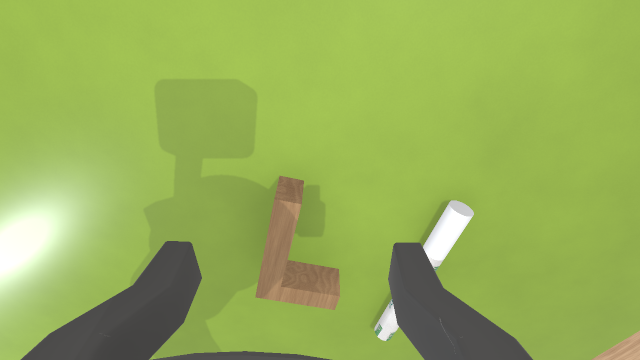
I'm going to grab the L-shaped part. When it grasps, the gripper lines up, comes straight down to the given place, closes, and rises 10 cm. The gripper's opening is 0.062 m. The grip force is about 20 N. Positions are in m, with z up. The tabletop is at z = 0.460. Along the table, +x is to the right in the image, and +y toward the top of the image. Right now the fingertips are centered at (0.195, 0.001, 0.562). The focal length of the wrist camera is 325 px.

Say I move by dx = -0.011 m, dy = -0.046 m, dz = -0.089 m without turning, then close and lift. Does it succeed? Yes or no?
Yes

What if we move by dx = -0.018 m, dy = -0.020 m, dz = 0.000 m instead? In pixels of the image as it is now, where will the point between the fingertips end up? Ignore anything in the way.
(245, 302)

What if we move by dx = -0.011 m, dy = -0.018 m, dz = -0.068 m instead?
(284, 189)
